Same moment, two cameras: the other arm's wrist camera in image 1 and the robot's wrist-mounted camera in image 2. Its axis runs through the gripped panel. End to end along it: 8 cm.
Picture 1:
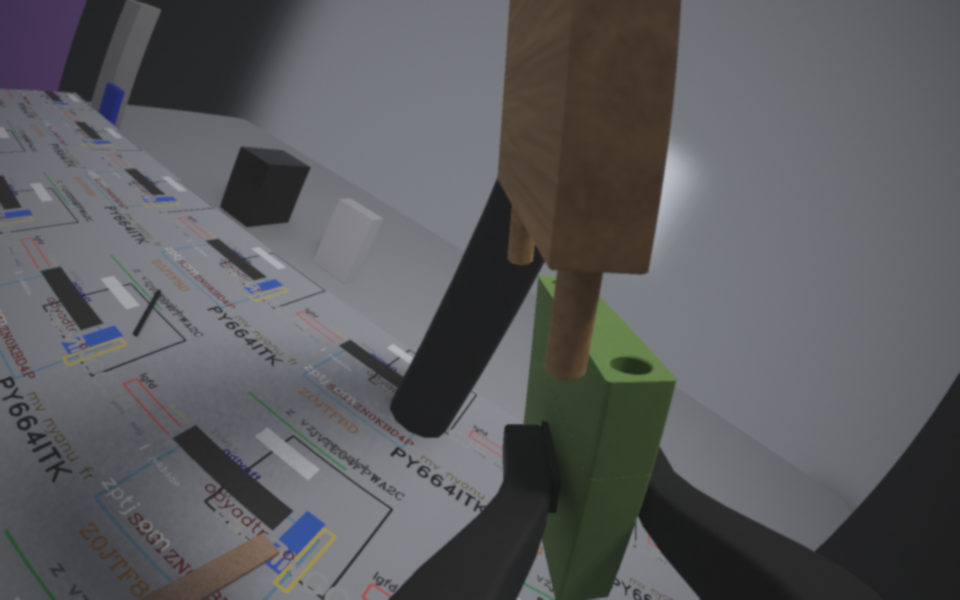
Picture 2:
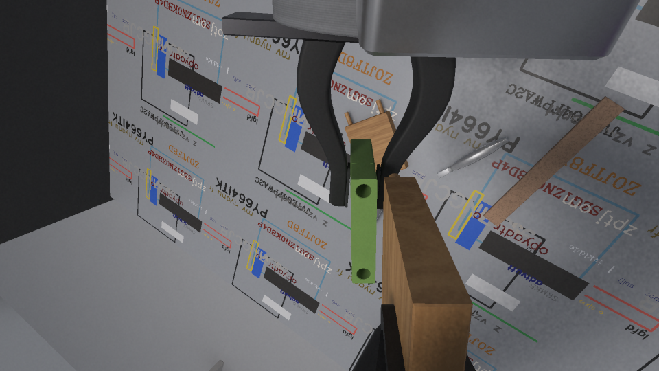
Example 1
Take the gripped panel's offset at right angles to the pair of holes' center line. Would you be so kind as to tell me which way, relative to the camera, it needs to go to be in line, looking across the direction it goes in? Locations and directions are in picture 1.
Away from the camera

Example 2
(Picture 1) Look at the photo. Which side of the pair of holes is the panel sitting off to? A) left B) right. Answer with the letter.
A

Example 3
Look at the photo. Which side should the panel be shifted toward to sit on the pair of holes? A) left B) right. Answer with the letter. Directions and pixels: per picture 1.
B

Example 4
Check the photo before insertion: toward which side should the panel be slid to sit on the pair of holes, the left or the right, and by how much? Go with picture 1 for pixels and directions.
The right, 9.4 mm

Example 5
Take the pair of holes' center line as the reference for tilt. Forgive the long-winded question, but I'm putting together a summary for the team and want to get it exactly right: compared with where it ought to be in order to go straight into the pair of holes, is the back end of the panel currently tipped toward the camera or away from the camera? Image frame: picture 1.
Toward

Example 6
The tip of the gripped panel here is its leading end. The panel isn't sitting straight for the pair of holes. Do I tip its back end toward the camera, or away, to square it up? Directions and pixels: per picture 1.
Away

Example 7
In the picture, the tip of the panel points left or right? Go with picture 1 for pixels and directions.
left

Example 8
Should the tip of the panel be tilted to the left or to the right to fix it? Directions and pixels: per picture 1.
The tip should be tilted to the right.

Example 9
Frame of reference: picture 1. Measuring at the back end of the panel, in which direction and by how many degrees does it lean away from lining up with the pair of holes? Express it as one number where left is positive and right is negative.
-2°
